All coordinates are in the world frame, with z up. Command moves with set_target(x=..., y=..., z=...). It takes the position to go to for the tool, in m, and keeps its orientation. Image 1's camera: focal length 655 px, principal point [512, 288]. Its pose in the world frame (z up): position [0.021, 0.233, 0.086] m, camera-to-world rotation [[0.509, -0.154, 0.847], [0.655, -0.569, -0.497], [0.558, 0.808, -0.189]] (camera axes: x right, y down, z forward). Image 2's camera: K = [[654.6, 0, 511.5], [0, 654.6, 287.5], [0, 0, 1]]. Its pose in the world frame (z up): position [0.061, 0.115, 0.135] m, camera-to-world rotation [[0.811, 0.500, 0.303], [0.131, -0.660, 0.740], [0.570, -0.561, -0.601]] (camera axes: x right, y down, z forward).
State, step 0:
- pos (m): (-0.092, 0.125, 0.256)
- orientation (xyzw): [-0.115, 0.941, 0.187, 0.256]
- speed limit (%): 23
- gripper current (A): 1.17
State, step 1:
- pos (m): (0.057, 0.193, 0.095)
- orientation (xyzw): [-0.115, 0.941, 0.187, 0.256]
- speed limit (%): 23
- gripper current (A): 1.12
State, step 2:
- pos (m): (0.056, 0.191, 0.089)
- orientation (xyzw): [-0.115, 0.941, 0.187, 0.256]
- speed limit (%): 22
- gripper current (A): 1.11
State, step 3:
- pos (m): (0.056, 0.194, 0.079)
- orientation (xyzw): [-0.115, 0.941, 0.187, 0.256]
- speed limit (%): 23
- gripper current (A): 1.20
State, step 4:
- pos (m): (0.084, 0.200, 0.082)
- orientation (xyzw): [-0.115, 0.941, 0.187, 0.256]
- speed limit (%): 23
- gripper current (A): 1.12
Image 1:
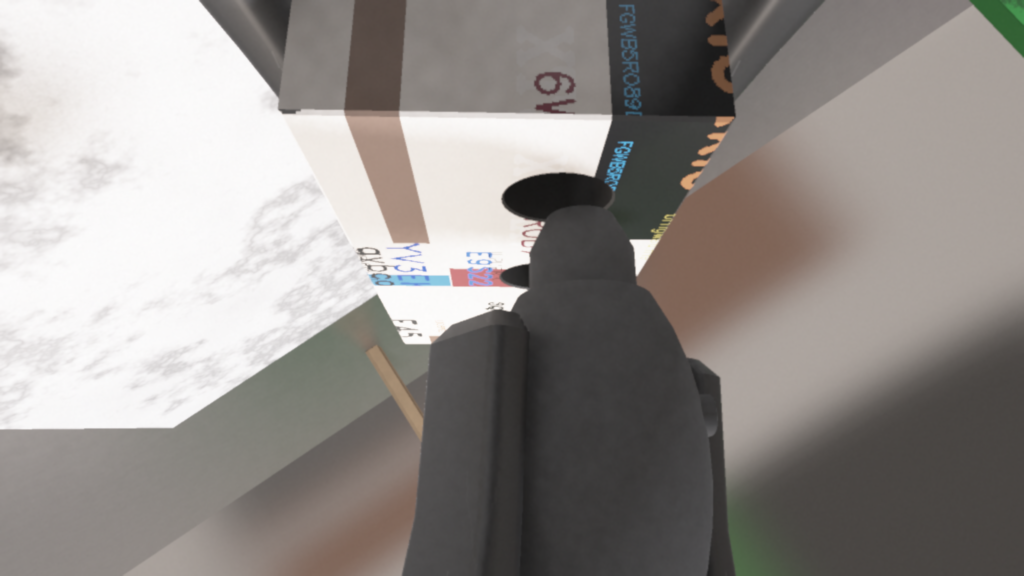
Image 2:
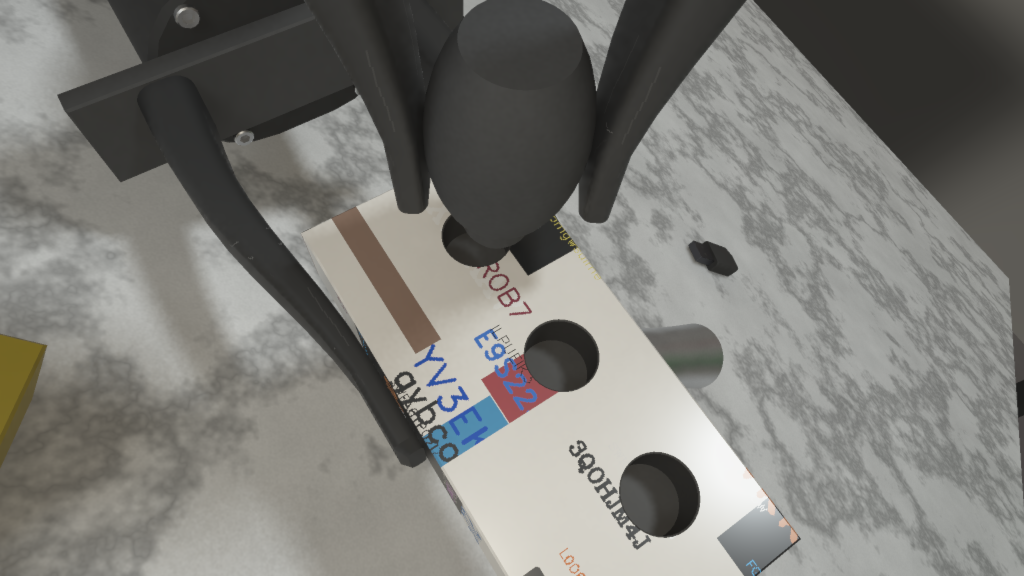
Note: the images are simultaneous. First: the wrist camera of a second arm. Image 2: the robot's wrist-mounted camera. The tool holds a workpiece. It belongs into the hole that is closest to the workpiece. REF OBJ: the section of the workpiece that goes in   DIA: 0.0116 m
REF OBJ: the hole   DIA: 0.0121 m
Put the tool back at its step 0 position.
set_target(x=-0.092, y=0.125, z=0.256)

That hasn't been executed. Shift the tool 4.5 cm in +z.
set_target(x=0.084, y=0.200, z=0.127)
